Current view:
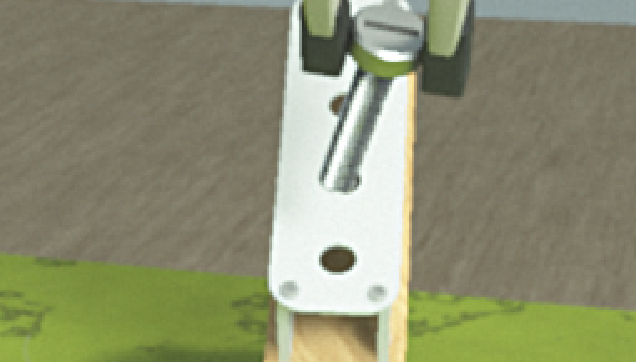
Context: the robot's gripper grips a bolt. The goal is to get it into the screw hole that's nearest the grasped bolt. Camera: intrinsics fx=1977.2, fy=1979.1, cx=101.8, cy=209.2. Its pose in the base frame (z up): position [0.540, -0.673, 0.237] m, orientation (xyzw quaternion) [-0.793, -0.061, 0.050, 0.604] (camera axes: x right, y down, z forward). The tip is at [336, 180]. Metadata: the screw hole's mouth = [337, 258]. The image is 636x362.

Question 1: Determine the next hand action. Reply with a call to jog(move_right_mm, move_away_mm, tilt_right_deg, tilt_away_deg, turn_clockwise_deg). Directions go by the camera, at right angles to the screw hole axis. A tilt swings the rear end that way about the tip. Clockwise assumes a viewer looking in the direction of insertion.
jog(0.2, 0.7, -14, -5, 0)
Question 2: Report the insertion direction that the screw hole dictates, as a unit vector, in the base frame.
[0.00, 0.62, -0.79]
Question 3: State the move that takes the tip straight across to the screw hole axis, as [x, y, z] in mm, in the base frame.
[0.1, 0.5, 0.4]
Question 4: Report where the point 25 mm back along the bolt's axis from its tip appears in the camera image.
[360, 113]
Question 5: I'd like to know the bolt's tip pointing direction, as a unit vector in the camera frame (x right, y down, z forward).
[-0.15, 0.65, 0.75]
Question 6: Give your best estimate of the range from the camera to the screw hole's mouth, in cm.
53.5 cm
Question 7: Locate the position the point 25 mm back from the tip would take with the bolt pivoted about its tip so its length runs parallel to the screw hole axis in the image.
[335, 118]
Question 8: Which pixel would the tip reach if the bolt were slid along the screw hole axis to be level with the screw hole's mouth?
[336, 260]
